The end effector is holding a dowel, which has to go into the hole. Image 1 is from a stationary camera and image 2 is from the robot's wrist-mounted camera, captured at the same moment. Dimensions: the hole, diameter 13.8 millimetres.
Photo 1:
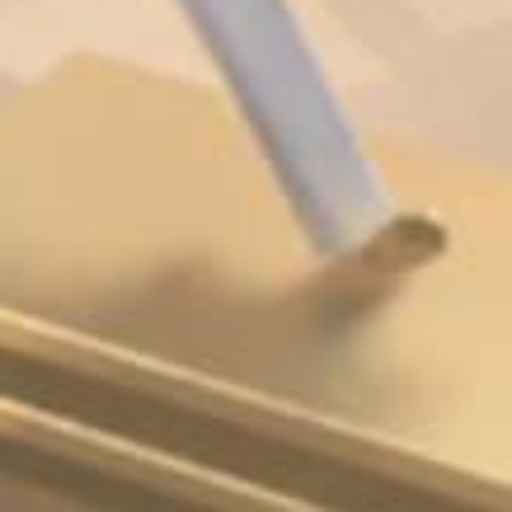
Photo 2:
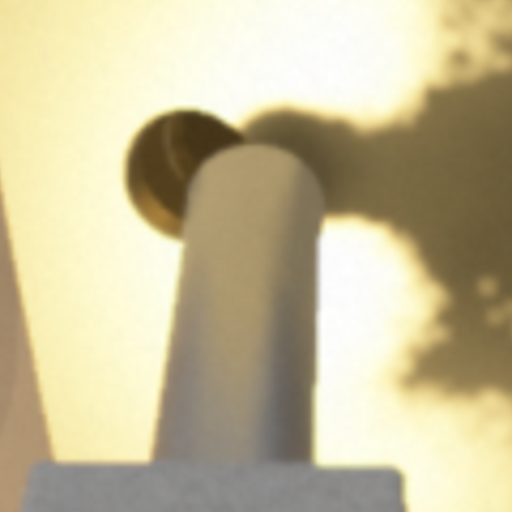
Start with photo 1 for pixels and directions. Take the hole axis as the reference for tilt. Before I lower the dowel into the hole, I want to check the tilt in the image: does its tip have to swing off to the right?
No
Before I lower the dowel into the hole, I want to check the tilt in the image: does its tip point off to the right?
Yes
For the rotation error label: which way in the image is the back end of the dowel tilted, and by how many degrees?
Left, 17°
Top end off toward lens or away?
away
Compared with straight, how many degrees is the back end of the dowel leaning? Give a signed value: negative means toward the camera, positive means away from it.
+6°
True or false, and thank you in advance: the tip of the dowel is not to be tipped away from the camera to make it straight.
False
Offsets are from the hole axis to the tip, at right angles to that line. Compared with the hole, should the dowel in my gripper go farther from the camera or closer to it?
It should go farther from the camera.
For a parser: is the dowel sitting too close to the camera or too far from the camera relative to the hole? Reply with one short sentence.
It is too close to the camera.
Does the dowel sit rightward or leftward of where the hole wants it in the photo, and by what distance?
Leftward, 6.2 mm
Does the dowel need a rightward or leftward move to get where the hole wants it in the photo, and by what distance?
Rightward, 6.2 mm
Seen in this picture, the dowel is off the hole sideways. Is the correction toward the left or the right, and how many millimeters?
Toward the right, 6.2 mm
